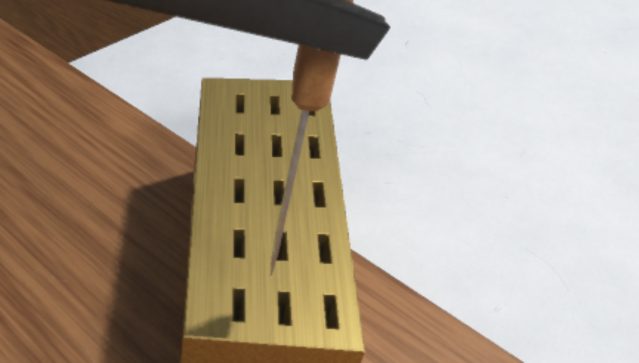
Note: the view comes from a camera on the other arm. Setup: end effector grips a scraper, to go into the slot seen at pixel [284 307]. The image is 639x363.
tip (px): [271, 266]
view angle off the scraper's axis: 55°

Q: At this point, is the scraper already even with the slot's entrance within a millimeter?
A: no
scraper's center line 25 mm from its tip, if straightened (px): [285, 195]
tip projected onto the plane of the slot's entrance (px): [263, 306]

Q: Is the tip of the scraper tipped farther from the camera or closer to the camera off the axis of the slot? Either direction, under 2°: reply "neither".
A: closer

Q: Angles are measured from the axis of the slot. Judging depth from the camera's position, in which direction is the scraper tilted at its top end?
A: Away from the camera's position

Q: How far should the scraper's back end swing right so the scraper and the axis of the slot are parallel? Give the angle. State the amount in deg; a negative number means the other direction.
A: -1

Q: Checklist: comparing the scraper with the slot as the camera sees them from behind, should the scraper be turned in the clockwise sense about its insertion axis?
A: No
